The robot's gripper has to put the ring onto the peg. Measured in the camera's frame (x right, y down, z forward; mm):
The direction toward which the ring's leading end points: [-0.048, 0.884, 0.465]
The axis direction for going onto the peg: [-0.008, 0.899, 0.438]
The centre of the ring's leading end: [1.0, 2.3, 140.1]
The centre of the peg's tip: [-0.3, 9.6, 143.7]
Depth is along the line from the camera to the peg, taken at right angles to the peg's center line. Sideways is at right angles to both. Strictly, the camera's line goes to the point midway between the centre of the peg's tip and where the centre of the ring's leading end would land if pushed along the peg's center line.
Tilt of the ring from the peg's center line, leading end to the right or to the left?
Left
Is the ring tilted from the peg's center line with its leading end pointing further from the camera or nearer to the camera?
Further
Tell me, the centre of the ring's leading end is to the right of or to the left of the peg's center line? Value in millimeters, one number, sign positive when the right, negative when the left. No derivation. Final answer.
1.3
